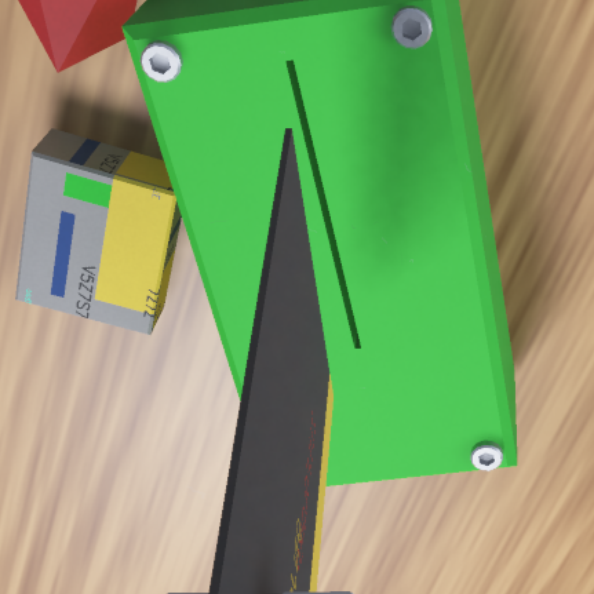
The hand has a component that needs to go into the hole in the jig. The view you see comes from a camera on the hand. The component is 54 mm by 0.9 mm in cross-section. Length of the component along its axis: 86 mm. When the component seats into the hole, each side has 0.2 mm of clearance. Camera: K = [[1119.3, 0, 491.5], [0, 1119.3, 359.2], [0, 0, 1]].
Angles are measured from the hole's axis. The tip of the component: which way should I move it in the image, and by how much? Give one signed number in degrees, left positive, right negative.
-6°
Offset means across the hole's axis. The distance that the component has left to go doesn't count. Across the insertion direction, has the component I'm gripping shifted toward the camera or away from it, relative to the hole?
It has shifted toward the camera.
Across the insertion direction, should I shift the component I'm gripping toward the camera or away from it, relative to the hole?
I should shift it away from the camera.
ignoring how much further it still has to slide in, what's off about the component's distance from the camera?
it's too close
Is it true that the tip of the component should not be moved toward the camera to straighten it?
Yes
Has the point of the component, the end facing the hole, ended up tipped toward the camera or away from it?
Toward the camera
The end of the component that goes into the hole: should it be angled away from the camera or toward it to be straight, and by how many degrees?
Away from the camera, 12°
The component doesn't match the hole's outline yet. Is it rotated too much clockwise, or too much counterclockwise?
It's rotated too much clockwise.
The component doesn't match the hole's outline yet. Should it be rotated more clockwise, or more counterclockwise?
It should be rotated more counterclockwise.
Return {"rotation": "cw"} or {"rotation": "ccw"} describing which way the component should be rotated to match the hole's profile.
{"rotation": "ccw"}
